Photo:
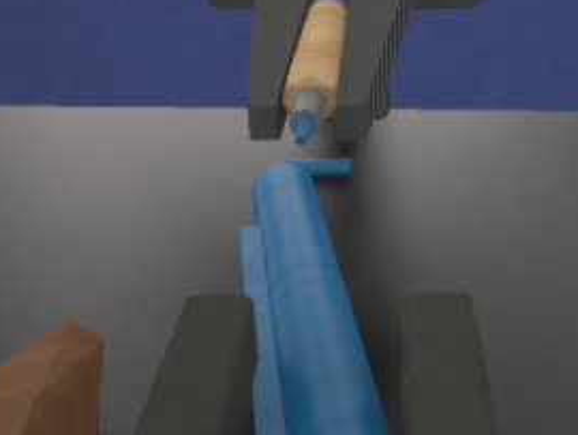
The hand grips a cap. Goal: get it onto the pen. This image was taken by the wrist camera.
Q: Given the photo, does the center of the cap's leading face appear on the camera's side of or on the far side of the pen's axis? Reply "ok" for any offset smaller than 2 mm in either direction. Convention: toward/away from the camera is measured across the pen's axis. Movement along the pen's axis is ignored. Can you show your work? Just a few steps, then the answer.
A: Leading end at (282, 189), pen at (300, 140)
Gap along the axis ≈ 6.3 mm
Pushed straight on, it lands at (288, 162)
Its miss has a component of 23.6 px away from the camera
Scale that way ≈ 5.21 px/mm
Offset = 23.6 / 5.21 = 4.5 mm
=> Far side

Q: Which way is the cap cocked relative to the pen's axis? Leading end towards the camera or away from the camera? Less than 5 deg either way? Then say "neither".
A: Away

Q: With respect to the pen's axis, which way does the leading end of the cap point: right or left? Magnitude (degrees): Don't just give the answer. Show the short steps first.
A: Leading end at (282, 189)
30 mm back along its center line: (318, 364)
If it were straight, that would be at (230, 400)
The difference has a component of 77.9 px right
At about 9.92 px/mm, that's 77.9 / 9.92 = 7.9 mm
Its rear end leans asin(7.9 / 30) = 15° that way, so its leading end points left
=> Left, 15 deg

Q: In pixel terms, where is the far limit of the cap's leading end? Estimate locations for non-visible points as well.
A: (277, 216)

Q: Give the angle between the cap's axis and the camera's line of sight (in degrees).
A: 35 deg

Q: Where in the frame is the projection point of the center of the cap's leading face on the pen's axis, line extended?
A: (295, 166)
